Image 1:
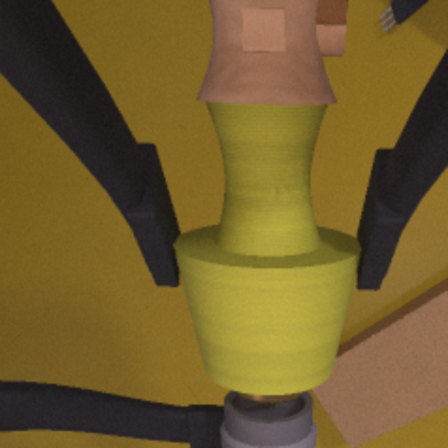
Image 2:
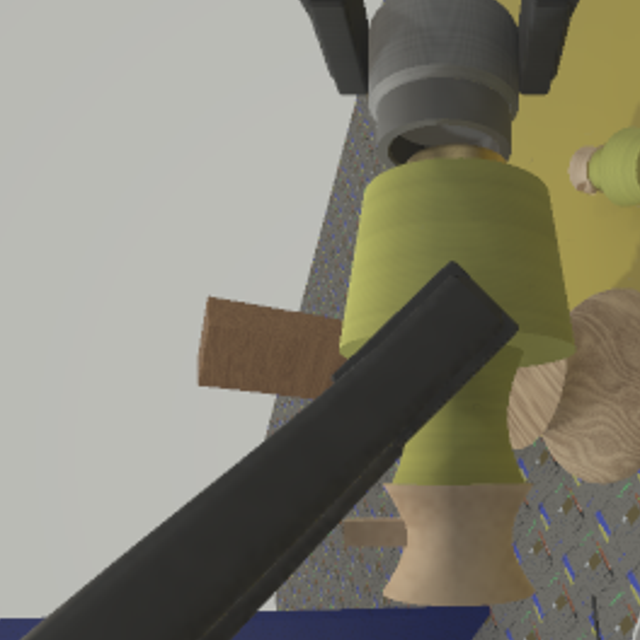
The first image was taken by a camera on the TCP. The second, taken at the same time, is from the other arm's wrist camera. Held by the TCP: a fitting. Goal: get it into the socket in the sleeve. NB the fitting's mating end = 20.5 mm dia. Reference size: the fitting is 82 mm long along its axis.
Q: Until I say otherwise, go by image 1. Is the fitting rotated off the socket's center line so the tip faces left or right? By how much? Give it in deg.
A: 0 degrees
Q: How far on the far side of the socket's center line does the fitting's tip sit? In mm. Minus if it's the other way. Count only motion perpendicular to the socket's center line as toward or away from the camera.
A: 2
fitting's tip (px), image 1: (269, 388)
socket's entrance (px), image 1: (268, 400)
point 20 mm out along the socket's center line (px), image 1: (267, 328)
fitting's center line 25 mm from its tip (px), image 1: (268, 293)
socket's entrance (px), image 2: (444, 154)
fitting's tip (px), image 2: (456, 168)
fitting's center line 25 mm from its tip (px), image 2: (457, 296)
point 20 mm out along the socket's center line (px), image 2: (444, 256)
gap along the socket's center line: 3 mm
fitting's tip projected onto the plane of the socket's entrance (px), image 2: (456, 154)
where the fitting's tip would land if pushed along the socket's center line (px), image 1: (269, 396)
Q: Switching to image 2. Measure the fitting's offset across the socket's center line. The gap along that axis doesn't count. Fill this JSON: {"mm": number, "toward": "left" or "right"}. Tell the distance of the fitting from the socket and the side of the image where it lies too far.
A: {"mm": 2, "toward": "right"}
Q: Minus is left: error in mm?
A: 2 mm
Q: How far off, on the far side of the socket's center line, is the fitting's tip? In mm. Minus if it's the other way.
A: 0
